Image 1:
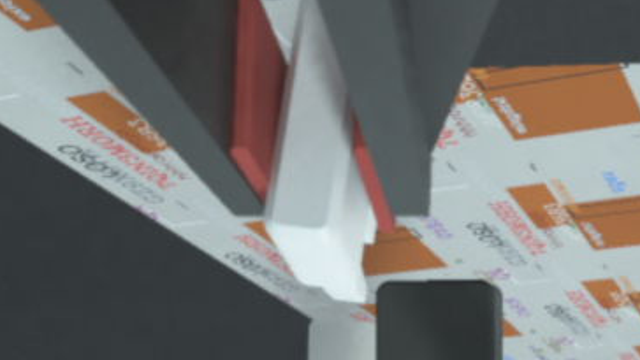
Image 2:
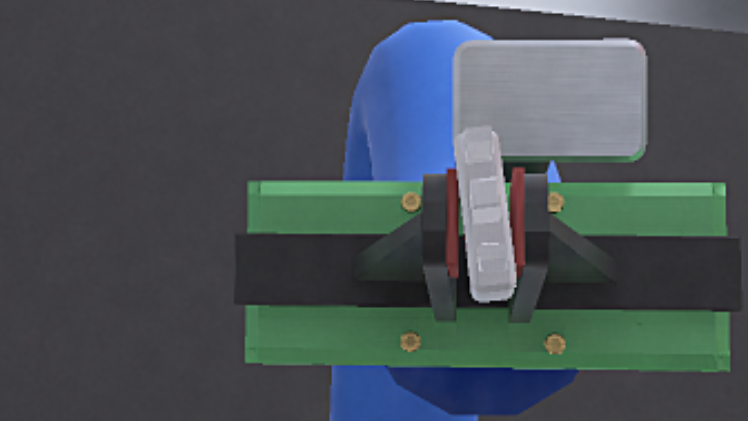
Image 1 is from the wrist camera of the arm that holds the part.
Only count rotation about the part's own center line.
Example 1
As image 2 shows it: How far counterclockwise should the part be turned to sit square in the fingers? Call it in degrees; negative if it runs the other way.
-6.9
